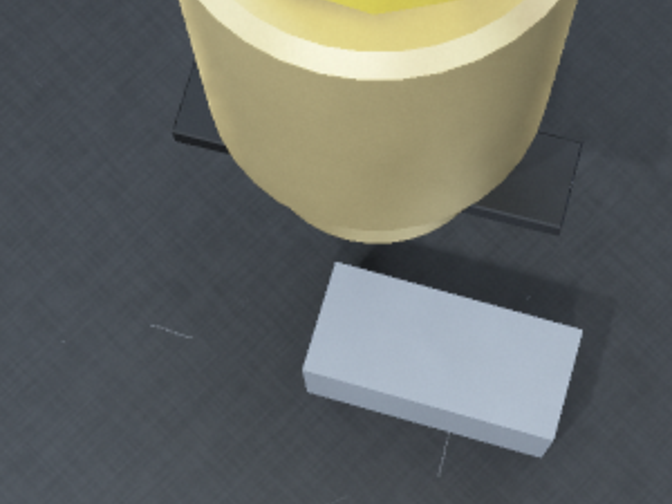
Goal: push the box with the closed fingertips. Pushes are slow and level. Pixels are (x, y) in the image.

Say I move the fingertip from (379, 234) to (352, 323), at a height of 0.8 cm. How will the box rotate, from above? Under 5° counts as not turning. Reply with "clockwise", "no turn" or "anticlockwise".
anticlockwise
